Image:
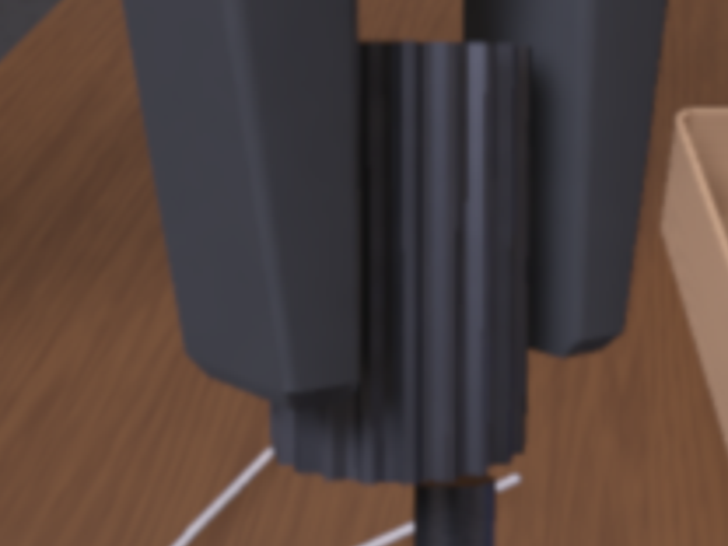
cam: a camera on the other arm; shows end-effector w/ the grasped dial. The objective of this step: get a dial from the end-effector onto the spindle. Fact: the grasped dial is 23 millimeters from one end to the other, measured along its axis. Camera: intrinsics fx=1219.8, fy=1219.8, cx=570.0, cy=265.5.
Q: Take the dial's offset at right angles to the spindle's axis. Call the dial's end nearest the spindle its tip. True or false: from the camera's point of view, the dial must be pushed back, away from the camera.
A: True
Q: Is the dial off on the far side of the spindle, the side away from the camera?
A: No
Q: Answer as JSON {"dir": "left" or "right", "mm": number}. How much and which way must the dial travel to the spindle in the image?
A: {"dir": "right", "mm": 3}
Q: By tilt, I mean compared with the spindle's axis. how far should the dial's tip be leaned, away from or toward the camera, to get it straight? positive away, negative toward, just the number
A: -8°
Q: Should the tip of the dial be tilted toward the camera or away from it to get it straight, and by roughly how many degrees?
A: Toward the camera, 8°
